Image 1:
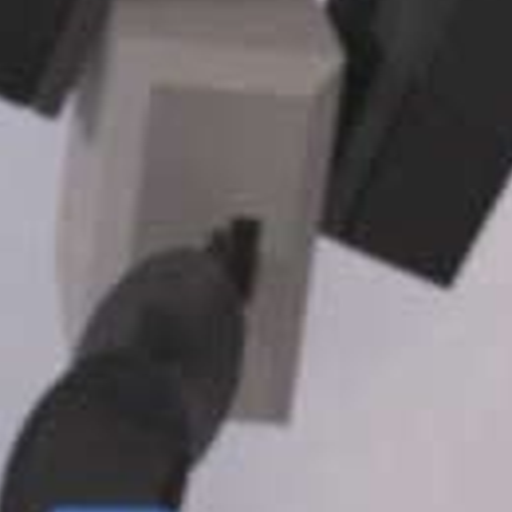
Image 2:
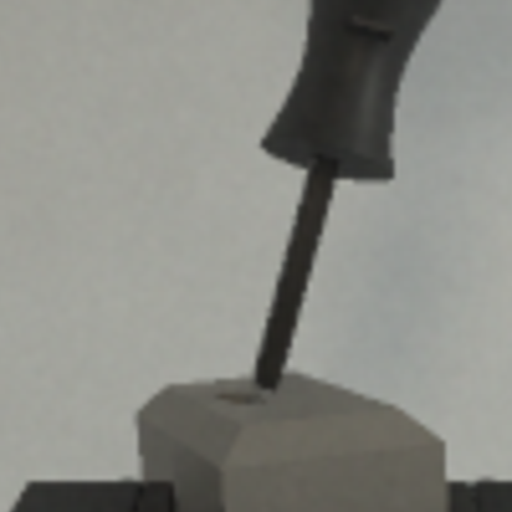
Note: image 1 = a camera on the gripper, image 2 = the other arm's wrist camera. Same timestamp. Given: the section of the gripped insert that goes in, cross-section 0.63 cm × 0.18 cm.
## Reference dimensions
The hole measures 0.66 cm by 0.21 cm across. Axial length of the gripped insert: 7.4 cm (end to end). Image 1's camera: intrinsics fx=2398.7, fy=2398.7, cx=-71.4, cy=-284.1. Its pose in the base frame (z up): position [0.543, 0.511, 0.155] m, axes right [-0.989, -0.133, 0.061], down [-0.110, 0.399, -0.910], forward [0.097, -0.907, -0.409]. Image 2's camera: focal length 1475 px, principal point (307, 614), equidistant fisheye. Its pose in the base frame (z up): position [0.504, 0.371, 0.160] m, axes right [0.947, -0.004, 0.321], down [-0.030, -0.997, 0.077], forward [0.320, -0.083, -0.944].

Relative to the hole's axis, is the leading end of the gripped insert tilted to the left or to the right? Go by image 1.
Right

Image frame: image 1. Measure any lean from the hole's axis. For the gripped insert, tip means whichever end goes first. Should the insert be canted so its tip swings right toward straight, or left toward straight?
Left

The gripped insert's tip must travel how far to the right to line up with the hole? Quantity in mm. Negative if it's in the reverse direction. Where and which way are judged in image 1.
1.7

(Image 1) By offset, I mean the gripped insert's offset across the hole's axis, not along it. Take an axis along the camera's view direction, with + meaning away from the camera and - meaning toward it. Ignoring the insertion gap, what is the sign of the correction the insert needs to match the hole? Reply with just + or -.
+

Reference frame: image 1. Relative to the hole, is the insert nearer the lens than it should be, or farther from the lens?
Nearer

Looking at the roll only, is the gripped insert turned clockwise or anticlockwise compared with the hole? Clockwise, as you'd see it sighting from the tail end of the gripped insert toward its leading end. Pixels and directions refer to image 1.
Clockwise

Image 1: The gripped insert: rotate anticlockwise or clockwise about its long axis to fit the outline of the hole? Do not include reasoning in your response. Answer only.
Anticlockwise

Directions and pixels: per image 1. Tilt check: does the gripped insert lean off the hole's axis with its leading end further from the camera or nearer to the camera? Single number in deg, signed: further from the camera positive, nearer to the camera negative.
7

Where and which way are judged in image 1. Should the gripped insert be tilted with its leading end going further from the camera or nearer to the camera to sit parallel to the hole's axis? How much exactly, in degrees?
Nearer, 7°

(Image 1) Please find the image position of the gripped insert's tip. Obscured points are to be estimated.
(215, 264)

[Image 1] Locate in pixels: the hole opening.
(241, 263)

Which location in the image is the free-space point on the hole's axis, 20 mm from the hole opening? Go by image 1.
(285, 420)

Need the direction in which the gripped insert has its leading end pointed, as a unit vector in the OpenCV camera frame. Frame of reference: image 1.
[0.33, -0.20, 0.92]

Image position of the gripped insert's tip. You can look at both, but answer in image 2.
(263, 387)

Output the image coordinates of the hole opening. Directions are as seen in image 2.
(240, 397)

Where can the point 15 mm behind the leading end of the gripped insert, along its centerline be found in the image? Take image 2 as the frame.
(318, 187)

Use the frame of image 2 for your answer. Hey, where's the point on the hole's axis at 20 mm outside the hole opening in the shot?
(220, 119)

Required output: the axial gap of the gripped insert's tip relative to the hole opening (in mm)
0.6 mm

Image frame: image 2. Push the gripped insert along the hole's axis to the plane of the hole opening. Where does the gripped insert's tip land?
(264, 394)

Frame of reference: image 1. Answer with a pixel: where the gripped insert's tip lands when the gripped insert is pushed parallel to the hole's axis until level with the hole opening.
(214, 260)
